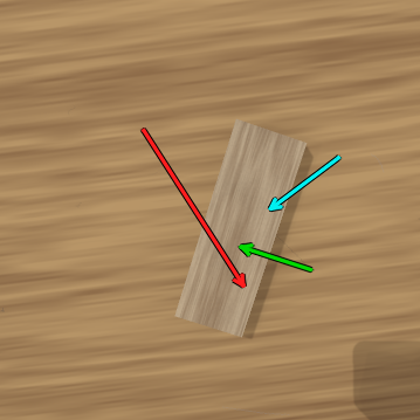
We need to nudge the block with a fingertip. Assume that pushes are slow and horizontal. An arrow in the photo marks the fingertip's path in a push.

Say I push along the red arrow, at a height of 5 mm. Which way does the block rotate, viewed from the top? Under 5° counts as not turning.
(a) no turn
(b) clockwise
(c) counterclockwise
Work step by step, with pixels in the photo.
The push goes from (143, 130) to (243, 285).
In the photo, it goes mostly down.
The center of mass is at (240, 229).
The push's line passes left of the center of mass.
Pushing down, left of the center of mass, turns it counterclockwise.
Answer: c
